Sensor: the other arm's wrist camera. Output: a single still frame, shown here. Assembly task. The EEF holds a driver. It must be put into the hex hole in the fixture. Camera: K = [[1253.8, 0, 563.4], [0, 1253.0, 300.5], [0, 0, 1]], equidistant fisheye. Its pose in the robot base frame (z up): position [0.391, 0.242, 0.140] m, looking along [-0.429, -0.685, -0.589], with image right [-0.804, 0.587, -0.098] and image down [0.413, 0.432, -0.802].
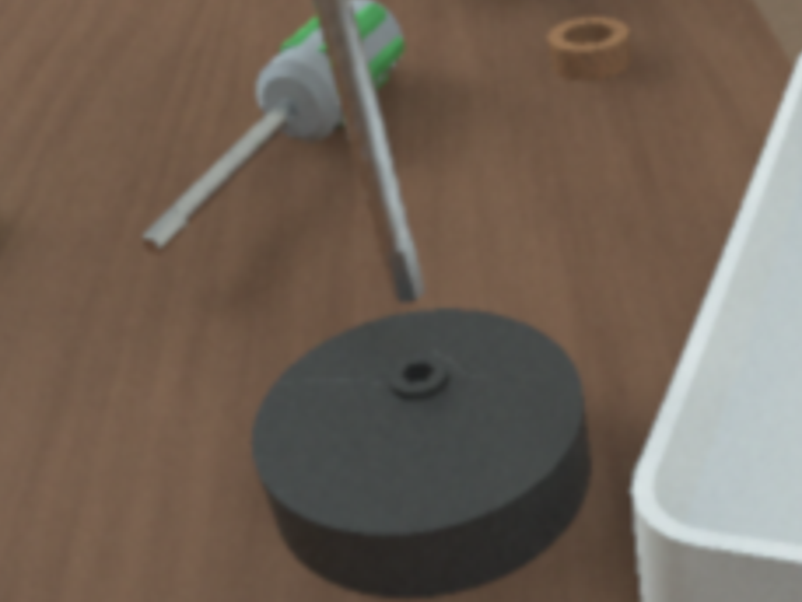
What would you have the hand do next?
Swing the driver's upper end 3° to the right, pivoting on its tip. Shift the driver 1.3 mm to the left and 1.9 mm toward the viewer. Then guide it straight in.

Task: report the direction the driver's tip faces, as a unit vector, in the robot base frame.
[-0.05, 0.00, -1.00]

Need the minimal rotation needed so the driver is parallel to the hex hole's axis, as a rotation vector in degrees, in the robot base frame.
[0, -3, 0]

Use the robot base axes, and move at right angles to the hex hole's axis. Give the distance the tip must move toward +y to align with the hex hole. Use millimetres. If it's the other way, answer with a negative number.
1.2
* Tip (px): (409, 295)
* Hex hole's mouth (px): (417, 372)
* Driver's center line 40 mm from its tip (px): (348, 66)
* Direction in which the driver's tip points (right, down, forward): [0.14, 0.78, 0.61]
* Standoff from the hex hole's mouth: 13.7 mm
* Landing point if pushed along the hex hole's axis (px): (424, 363)
